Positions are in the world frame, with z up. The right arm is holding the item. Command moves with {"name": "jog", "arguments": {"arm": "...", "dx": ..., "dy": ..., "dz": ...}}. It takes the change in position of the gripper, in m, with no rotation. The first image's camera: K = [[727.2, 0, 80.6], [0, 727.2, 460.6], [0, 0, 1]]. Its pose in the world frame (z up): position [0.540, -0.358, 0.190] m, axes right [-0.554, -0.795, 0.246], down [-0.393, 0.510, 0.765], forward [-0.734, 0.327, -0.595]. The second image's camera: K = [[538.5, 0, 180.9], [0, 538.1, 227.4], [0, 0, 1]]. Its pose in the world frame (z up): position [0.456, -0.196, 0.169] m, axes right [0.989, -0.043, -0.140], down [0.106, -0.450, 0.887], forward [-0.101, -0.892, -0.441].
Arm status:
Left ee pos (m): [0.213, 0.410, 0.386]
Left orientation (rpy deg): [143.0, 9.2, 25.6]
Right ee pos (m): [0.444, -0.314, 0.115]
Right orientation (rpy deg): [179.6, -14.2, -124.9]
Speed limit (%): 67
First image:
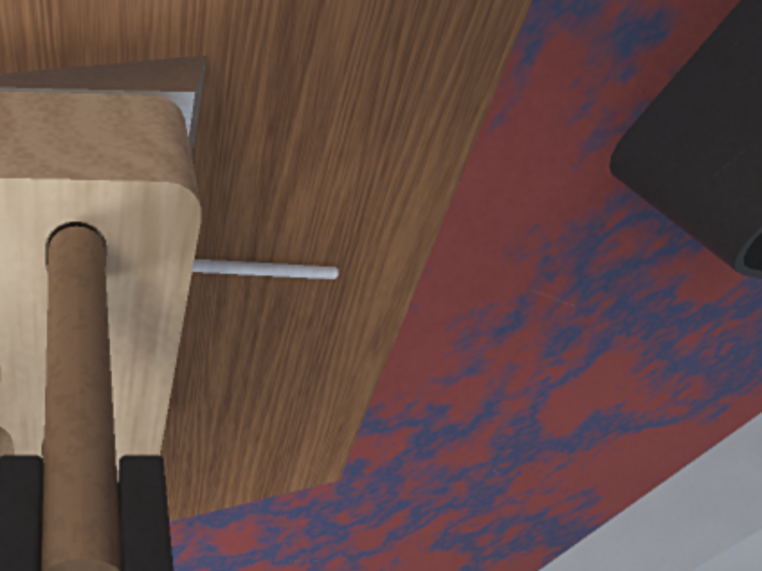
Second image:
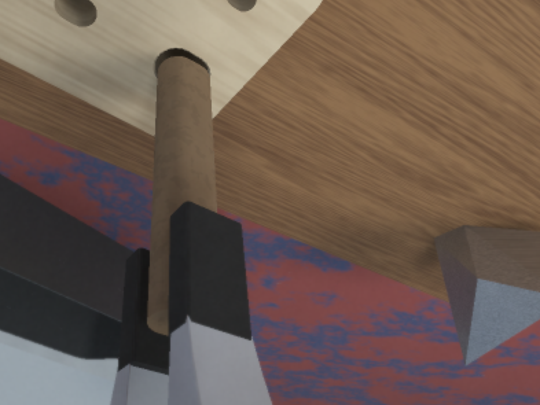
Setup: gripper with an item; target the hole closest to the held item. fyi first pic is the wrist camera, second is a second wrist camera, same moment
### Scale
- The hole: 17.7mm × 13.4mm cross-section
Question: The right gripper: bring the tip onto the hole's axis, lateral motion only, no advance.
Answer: {"name": "jog", "arguments": {"arm": "right", "dx": -0.001, "dy": 0.001, "dz": 0.000}}

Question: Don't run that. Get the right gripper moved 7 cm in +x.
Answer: {"name": "jog", "arguments": {"arm": "right", "dx": 0.070, "dy": 0.000, "dz": 0.000}}

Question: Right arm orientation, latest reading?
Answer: [179.6, -14.2, -124.9]
